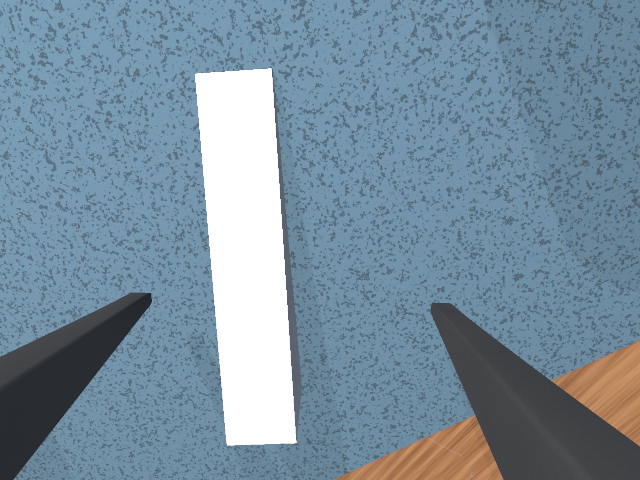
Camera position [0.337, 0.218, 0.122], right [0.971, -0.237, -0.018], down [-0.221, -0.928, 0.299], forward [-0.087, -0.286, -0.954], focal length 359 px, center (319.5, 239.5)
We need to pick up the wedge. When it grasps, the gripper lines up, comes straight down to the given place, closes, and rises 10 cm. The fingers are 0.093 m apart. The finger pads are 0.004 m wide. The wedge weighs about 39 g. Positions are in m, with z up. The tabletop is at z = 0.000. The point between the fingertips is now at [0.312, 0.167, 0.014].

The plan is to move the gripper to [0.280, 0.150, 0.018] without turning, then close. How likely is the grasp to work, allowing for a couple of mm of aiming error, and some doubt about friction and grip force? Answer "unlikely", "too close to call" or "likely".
likely
